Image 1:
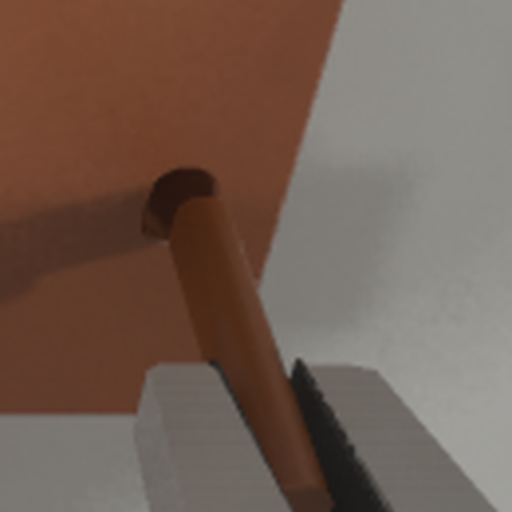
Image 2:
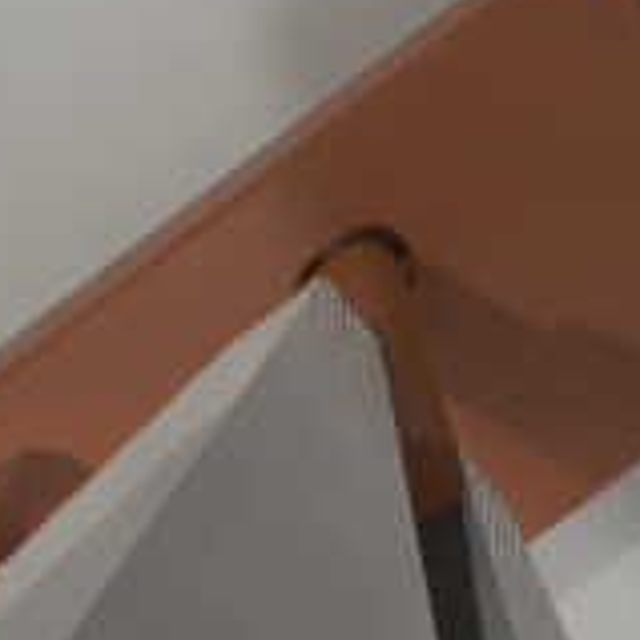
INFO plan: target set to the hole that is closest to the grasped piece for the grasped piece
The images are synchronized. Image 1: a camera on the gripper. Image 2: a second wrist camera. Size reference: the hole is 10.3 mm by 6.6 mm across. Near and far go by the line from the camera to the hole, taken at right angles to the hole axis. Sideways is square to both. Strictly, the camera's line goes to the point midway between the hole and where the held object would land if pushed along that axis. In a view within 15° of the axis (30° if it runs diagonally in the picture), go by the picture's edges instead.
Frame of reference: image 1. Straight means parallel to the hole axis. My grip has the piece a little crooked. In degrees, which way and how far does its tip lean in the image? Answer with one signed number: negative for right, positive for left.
-8°
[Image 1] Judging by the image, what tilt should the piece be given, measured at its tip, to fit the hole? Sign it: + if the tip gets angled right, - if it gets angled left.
-8°
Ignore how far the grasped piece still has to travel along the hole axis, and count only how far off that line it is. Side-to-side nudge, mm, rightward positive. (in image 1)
-0.7 mm
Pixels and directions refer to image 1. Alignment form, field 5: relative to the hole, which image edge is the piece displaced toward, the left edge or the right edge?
Right edge
